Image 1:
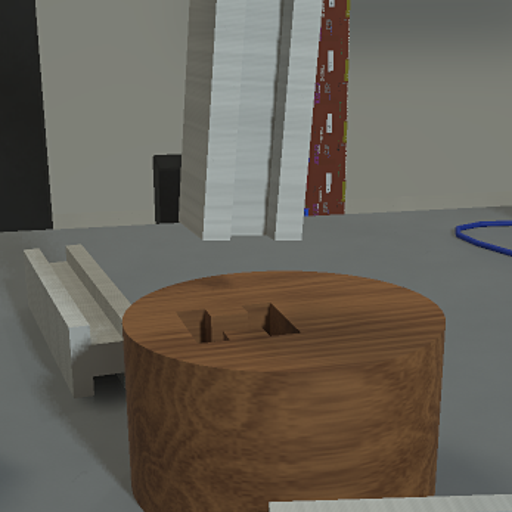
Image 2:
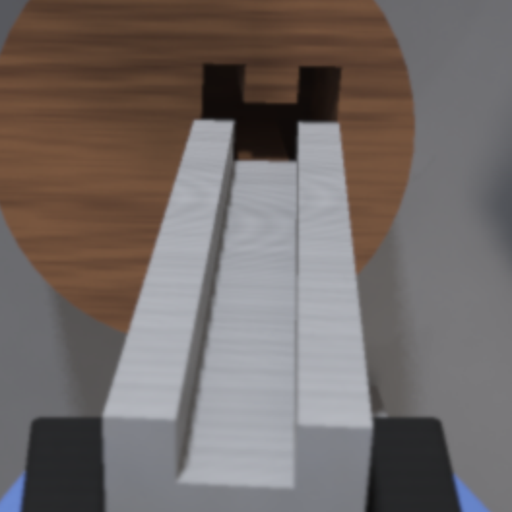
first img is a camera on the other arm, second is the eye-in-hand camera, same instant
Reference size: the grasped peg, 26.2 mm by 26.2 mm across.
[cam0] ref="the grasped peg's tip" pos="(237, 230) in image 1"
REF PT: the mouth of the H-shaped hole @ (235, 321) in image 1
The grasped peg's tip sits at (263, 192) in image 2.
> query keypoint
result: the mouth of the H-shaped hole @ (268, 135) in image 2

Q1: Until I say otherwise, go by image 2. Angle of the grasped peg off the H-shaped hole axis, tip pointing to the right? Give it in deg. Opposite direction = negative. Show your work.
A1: Tip at (263, 192)
50 mm back along its center line: (254, 294)
If it were straight, that would be at (285, 286)
The difference has a component of 30.9 px to the left
At about 6.66 px/mm, that's 30.9 / 6.66 = 4.6 mm
Its tail end leans asin(4.6 / 50) = 5° that way, so its tip points to the right
So: +5
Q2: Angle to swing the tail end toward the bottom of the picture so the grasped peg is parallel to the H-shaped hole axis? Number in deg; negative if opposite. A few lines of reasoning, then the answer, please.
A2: Tip at (263, 192)
50 mm back along its center line: (254, 294)
If it were straight, that would be at (285, 286)
The difference has a component of 8.5 px toward the bottom of the picture
At about 6.32 px/mm, that's 8.5 / 6.32 = 1.3 mm
Its tail end leans asin(1.3 / 50) = 1° that way, so its tip points toward the top of the picture
So: -1
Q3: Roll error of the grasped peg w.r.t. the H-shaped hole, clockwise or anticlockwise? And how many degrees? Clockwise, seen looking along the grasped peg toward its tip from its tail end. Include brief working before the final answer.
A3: Across its tip, its midline runs from (193, 190) to (333, 194)
Matched to the H-shaped hole, that would run from (193, 189) to (333, 196)
So it's rolled about 1° anticlockwise
So: anticlockwise, 1°
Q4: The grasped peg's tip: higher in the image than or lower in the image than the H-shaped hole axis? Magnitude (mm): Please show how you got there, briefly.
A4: Tip at (263, 192), H-shaped hole at (268, 135)
Gap along the axis ≈ 23.7 mm
Pushed straight in, it lands at (255, 160)
Its miss has a component of 24.9 px toward the bottom of the picture
Scale that way ≈ 4.95 px/mm
Offset = 24.9 / 4.95 = 5.0 mm
So: lower, 5.0 mm
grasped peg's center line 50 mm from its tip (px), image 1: (251, 32)
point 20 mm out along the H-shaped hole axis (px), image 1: (234, 249)
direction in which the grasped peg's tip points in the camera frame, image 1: [-0.05, 0.95, 0.30]
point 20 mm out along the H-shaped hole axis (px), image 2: (275, 160)
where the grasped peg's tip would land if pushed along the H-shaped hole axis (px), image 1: (238, 315)
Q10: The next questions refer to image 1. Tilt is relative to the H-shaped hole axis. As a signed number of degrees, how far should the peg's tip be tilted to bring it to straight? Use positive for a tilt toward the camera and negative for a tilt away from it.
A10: -3°
